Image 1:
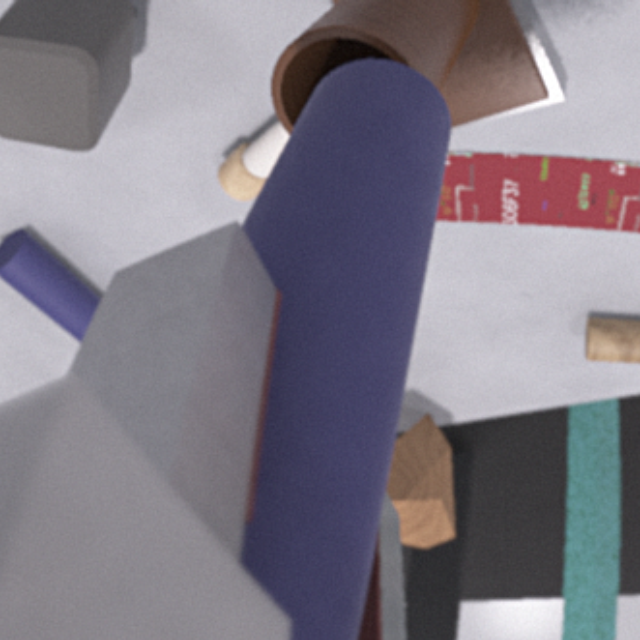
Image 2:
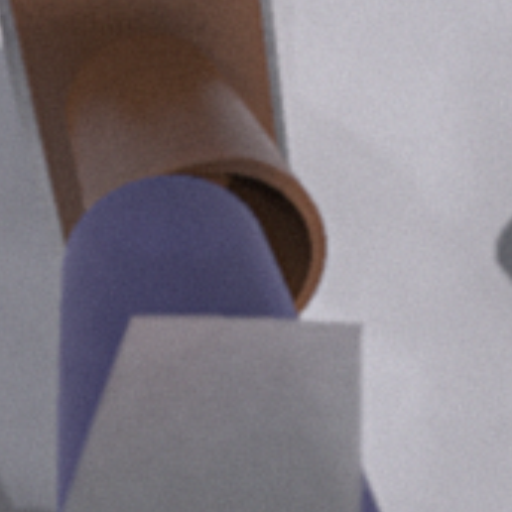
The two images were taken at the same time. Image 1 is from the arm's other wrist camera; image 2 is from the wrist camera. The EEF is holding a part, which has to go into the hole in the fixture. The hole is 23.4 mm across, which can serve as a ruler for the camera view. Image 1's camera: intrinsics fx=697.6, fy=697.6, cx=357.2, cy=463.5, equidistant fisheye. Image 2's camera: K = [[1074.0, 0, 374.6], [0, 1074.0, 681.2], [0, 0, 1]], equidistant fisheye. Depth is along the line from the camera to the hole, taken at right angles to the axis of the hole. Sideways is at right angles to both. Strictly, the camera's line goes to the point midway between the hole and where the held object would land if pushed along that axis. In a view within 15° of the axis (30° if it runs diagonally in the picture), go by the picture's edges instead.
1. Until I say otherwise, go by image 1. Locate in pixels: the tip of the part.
[379, 124]

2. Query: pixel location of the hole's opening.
[345, 100]

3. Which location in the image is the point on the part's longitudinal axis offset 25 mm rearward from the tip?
[348, 209]

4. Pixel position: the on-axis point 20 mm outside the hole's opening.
[306, 152]

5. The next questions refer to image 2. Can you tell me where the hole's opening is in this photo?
[217, 263]

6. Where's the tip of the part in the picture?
[165, 273]

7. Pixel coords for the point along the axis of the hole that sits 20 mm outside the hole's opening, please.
[252, 342]

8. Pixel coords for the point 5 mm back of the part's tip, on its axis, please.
[168, 290]

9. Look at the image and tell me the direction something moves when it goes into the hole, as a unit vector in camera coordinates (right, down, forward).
[-0.30, -0.72, 0.63]

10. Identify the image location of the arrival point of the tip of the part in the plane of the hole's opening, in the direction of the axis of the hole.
[156, 246]

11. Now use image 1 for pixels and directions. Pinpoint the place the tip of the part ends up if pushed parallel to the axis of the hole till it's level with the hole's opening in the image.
[390, 106]
